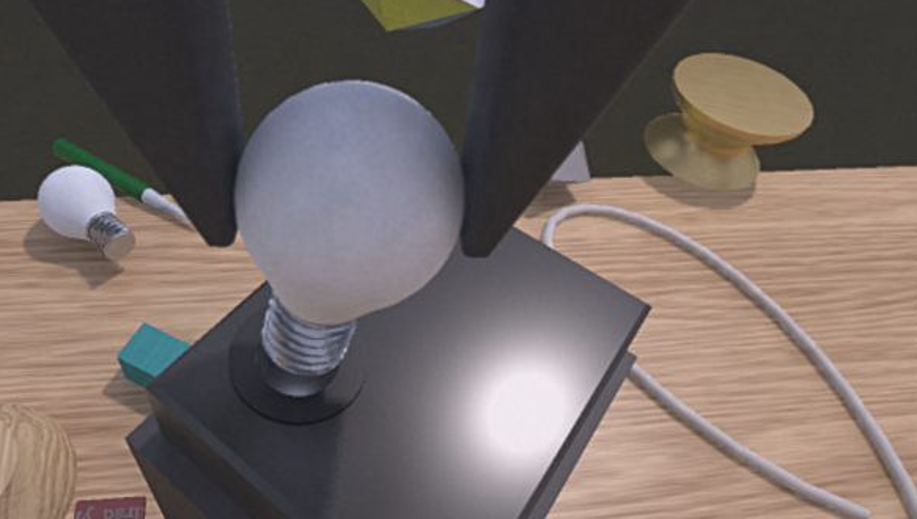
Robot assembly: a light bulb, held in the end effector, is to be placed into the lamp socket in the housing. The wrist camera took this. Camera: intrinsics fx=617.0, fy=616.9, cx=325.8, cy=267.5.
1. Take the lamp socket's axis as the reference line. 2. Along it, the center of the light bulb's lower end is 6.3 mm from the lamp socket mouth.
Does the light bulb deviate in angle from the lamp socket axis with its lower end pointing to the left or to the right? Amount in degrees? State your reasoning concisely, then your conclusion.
Lower end at [303, 342]
50 mm back along its center line: [369, 135]
If it were straight, that would be at [316, 151]
The difference has a component of 53.0 px to the right
At about 7.26 px/mm, that's 53.0 / 7.26 = 7.3 mm
Its upper end leans asin(7.3 / 50) = 8° that way, so its lower end points to the left
Final answer: Left, 8°

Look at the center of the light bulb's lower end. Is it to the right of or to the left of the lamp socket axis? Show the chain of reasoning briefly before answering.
Lower end at [303, 342], lamp socket at [298, 356]
Gap along the axis ≈ 6.3 mm
Pushed straight in, it lands at [302, 358]
Its miss has a component of 4.0 px to the right
Scale that way ≈ 4.84 px/mm
Offset = 4.0 / 4.84 = 0.8 mm
Final answer: Right

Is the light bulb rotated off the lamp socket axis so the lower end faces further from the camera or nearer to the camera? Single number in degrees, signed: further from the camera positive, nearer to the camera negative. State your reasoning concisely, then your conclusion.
Lower end at [303, 342]
50 mm back along its center line: [369, 135]
If it were straight, that would be at [316, 151]
The difference has a component of 24.6 px further from the camera
At about 4.85 px/mm, that's 24.6 / 4.85 = 5.1 mm
Its upper end leans asin(5.1 / 50) = 6° that way, so its lower end points nearer to the camera
Final answer: -6

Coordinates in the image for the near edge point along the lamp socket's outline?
[295, 395]

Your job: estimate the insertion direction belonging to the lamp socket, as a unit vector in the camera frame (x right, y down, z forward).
[-0.06, 0.61, 0.79]

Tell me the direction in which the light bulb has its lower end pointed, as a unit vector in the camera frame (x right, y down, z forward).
[-0.21, 0.67, 0.71]
